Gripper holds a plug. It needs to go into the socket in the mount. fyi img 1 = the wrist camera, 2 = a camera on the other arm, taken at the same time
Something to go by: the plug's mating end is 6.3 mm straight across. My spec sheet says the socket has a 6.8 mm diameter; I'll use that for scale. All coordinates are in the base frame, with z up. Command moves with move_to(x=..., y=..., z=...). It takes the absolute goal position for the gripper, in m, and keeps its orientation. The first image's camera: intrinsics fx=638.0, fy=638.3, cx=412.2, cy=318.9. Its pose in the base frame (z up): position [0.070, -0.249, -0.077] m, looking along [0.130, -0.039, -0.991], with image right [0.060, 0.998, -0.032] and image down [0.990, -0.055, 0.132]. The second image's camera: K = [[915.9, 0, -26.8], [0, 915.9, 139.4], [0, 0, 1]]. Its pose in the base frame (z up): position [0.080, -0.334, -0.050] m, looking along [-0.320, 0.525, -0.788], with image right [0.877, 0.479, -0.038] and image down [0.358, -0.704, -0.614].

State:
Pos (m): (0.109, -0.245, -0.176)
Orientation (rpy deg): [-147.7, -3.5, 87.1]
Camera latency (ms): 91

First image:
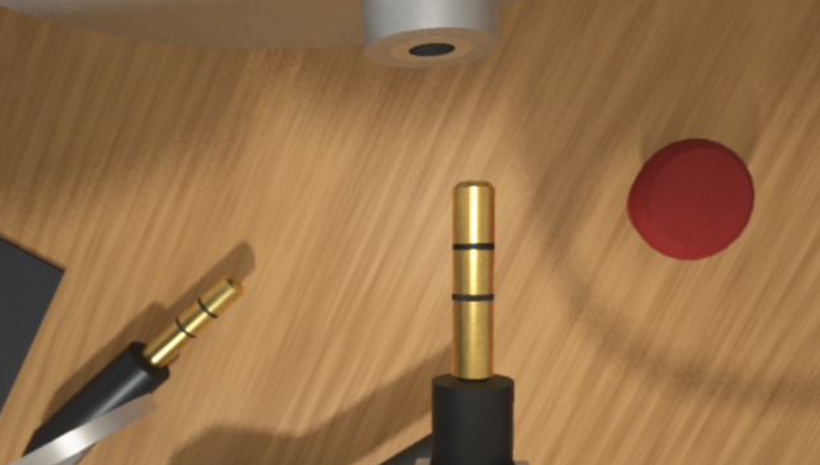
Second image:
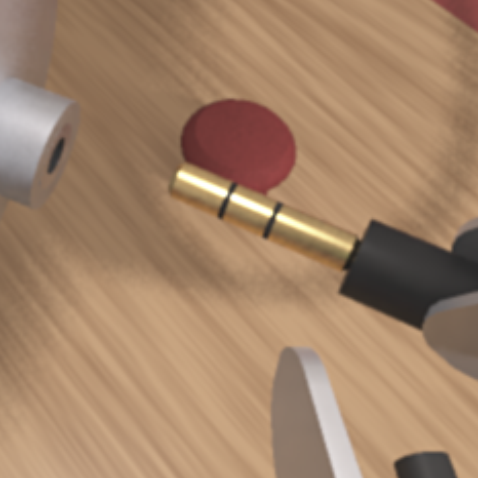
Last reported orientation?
[-147.7, -3.5, 87.1]
